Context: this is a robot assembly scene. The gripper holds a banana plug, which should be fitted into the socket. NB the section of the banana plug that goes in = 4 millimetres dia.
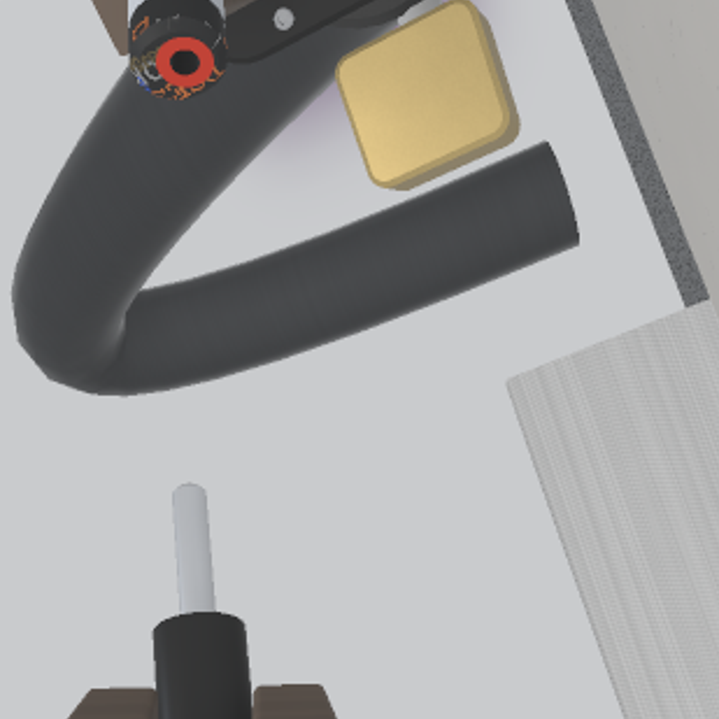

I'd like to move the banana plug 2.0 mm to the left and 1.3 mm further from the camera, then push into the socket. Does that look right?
Not yet. That move goes the wrong way. Shift the banana plug 2.0 mm to the right and 1.3 mm further from the camera. Then guide it straight in.
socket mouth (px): (185, 62)
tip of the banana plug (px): (188, 489)
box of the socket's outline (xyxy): [169, 49, 200, 75]
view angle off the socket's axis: 39.5°
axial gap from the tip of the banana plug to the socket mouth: 71.6 mm
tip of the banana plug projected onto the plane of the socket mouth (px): (170, 54)
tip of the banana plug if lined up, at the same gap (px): (206, 494)
